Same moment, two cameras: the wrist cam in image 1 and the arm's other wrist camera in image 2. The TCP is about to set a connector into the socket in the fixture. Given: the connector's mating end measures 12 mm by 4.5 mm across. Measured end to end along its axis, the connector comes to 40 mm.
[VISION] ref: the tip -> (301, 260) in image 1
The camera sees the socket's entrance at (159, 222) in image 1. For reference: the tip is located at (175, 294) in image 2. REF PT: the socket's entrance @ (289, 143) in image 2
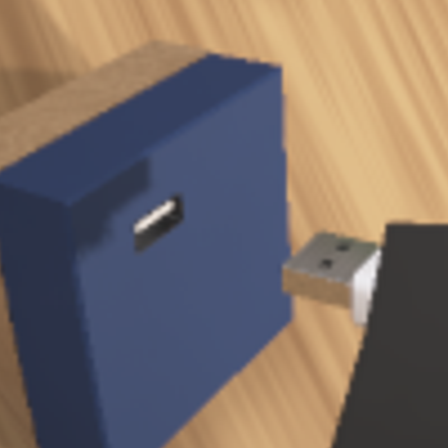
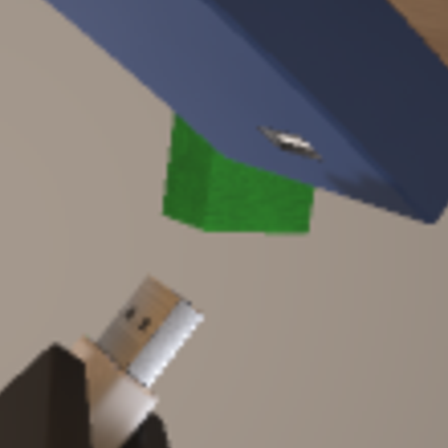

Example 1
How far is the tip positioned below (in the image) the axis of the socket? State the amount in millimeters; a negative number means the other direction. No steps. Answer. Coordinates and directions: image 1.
-0.1

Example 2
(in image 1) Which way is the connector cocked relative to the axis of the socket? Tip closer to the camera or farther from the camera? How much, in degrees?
0°

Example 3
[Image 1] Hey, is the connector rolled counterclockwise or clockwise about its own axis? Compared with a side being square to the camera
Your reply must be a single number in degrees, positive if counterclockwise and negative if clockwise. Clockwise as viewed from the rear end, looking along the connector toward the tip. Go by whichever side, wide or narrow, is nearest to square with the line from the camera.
34

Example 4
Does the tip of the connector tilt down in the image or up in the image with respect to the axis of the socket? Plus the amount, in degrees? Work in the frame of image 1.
0°
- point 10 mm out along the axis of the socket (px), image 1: (211, 237)
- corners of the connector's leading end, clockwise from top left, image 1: (279, 265), (320, 229), (321, 255), (281, 292)
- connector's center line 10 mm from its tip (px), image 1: (362, 275)
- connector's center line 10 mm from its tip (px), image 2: (129, 353)
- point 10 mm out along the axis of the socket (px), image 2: (246, 201)
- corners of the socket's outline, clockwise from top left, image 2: (257, 126), (300, 137), (324, 160), (279, 148)
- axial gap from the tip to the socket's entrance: 25.7 mm
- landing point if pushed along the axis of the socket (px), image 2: (289, 142)
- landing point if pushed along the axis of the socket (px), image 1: (159, 222)
